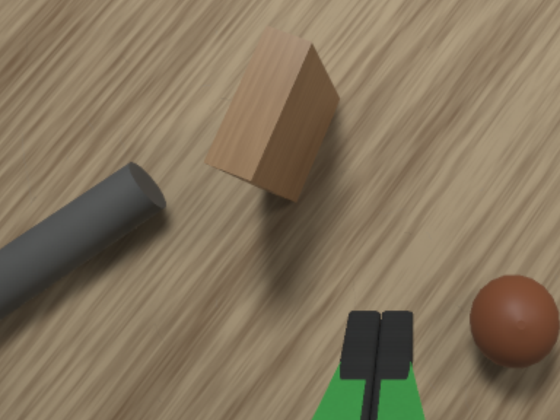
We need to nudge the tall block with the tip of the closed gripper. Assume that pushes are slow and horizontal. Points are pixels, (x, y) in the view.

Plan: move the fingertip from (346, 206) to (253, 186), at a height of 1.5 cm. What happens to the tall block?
It slides, and turns clockwise by about 35° (seen from above).
